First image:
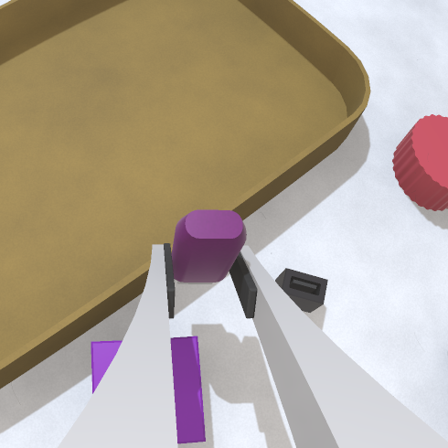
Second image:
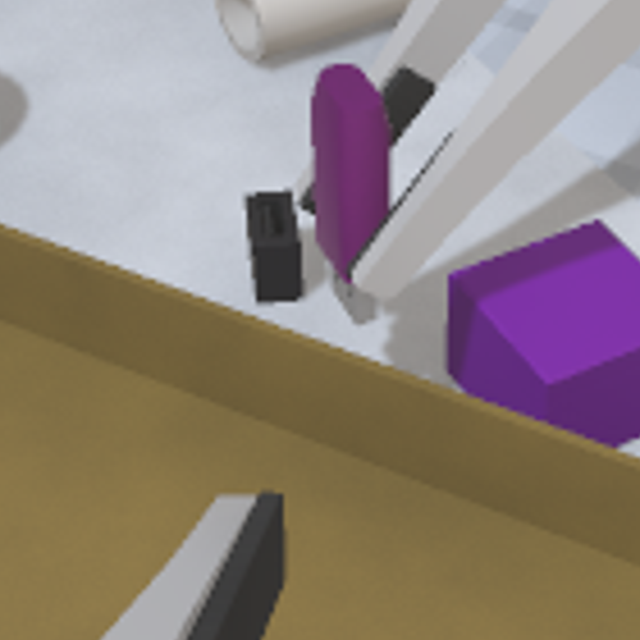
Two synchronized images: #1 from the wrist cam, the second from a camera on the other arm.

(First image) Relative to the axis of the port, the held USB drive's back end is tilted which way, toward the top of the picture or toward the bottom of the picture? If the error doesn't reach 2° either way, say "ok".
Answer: ok

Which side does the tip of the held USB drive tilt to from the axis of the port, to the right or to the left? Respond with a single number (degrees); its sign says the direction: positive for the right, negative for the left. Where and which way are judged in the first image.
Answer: 0

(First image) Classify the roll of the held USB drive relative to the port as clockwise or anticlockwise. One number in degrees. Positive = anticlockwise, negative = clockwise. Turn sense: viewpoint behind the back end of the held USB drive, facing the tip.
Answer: +16

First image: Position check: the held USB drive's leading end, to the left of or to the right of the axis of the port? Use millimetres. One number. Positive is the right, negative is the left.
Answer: -43.2

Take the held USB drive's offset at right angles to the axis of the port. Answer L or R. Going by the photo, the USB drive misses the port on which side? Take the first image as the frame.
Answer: L
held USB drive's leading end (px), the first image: (195, 278)
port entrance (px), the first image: (305, 285)
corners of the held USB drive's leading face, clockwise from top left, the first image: (177, 271), (212, 271), (212, 284), (177, 284)
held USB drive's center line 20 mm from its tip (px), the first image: (201, 260)
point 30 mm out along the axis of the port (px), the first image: (333, 261)
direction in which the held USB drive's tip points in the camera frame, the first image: [0.00, 0.41, 0.91]
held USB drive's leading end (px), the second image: (354, 304)
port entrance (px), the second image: (272, 216)
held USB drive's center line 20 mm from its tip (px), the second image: (352, 222)
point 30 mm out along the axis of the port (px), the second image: (264, 97)
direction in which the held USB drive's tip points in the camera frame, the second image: [-0.07, 0.72, 0.69]
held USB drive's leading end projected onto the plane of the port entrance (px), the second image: (355, 344)
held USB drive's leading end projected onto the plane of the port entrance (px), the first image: (192, 285)
